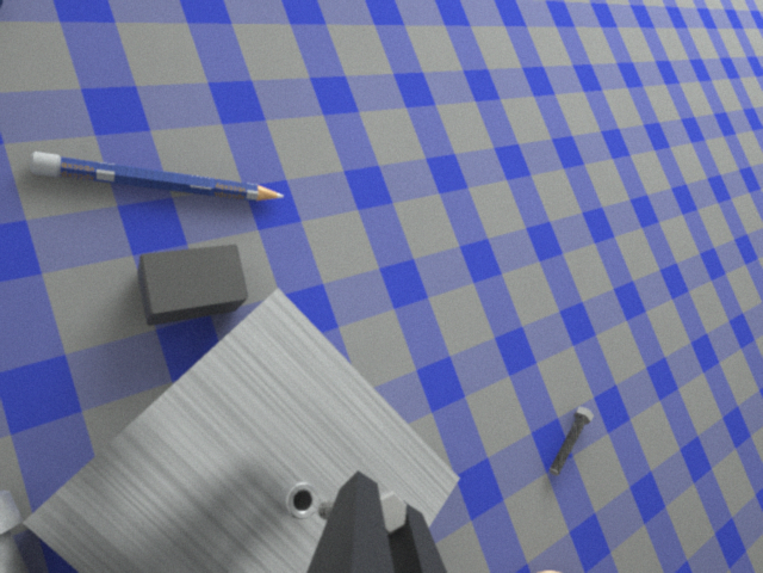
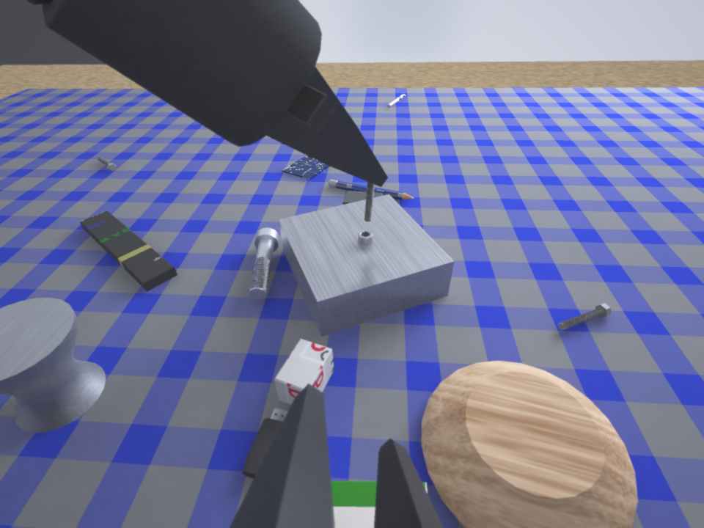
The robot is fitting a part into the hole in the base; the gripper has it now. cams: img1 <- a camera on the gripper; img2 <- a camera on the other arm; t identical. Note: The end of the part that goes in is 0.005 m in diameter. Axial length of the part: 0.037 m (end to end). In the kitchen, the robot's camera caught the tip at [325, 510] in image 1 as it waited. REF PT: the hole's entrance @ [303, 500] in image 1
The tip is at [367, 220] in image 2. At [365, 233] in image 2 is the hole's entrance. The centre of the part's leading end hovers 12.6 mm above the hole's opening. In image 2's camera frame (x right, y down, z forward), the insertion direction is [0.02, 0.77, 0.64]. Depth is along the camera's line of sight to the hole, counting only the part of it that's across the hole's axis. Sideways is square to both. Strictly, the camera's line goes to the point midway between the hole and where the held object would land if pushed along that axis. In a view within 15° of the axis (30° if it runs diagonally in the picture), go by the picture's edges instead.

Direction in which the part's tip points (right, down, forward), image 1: [-0.48, 0.33, 0.81]
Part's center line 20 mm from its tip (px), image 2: [370, 192]
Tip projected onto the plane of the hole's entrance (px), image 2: [367, 235]
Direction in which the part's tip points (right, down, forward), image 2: [-0.05, 0.80, 0.59]
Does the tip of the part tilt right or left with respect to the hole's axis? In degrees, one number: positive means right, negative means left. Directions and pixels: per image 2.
-4
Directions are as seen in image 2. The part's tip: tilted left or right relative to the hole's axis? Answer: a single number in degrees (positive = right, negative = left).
-4
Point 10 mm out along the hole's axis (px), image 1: [314, 504]
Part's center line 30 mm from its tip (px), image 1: [376, 512]
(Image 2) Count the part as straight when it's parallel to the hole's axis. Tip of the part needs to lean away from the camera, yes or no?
Yes
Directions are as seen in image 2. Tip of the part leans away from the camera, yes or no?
No
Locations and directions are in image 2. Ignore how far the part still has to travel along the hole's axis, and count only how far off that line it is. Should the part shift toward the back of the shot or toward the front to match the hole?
Toward the back
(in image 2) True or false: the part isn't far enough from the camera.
True
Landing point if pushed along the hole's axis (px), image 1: [310, 505]
